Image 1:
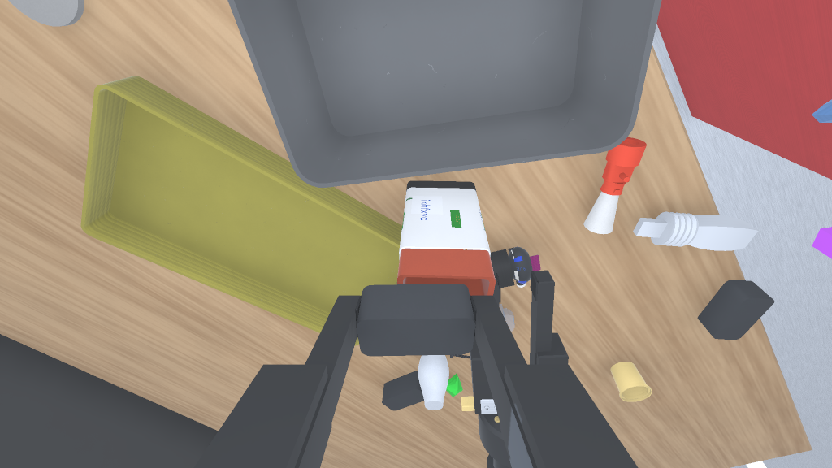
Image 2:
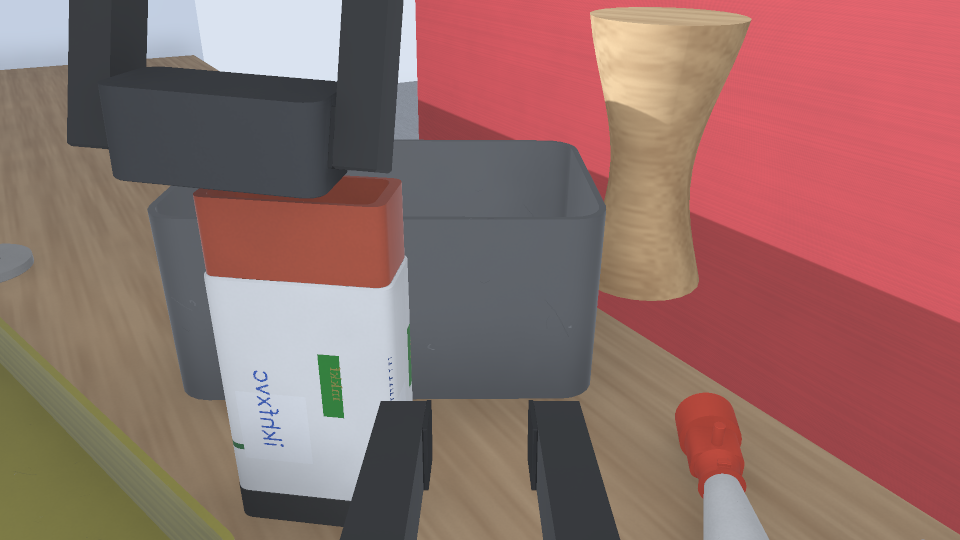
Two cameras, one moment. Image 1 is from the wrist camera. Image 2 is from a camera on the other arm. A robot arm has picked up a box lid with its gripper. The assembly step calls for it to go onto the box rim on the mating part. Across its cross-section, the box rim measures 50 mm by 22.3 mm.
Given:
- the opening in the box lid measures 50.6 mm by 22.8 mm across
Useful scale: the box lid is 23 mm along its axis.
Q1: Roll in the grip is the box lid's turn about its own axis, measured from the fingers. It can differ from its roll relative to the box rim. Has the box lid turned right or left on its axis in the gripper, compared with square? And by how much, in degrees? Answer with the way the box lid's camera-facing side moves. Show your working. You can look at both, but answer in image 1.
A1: Across its leading end, its midline runs from (364, 303) to (467, 301)
Square in the fingers, that would run from (364, 302) to (467, 301)
So it's rolled about 1° left
=> 1 degree left

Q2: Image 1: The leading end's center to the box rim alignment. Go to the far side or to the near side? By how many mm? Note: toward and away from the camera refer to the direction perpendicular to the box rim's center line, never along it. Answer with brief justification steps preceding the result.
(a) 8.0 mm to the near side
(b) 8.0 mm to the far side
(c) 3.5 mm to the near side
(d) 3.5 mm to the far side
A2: Image 1: leading end at (415, 302), box rim at (445, 291)
Image 2: leading end at (234, 173), box rim at (300, 187)
Let g be the gap along the axis, d the offset away from image 1's camera, and s the offset to the right in image 1
s ≈ -15.5 mm
In image 1 it looks 4.8 mm out along the axis: 0.7 g + 0.71 d + 0.04 s = 4.8
In image 2 it looks 4.6 mm out along the axis: 0.95 g - 0.3 d - 0.11 s = 4.6
Solving: g = 4.2 mm, d = 3.5 mm
=> c

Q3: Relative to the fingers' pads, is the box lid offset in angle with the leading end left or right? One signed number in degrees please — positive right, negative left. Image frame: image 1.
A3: -1

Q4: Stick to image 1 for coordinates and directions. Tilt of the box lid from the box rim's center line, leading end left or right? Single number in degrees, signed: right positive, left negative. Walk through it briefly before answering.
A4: Leading end at (415, 302)
20 mm back along its center line: (416, 333)
If it were straight, that would be at (414, 333)
The difference has a component of 2.0 px right
At about 2.12 px/mm, that's 2.0 / 2.12 = 0.9 mm
Its rear end leans asin(0.9 / 20) = 3° that way, so its leading end points left
=> -3

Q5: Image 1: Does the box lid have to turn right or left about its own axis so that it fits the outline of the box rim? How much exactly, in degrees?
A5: 1 degree right
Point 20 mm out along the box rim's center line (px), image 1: (447, 321)
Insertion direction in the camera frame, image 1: [0.03, -0.57, 0.82]
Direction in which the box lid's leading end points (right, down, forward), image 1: [-0.01, -0.56, 0.83]
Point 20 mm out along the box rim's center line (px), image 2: (292, 110)
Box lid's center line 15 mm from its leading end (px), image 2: (229, 115)
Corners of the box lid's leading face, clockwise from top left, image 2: (104, 179), (160, 150), (352, 168), (321, 200)
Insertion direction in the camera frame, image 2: [-0.01, 0.90, 0.44]
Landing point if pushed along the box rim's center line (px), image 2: (236, 189)
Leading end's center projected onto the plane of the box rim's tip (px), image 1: (416, 296)
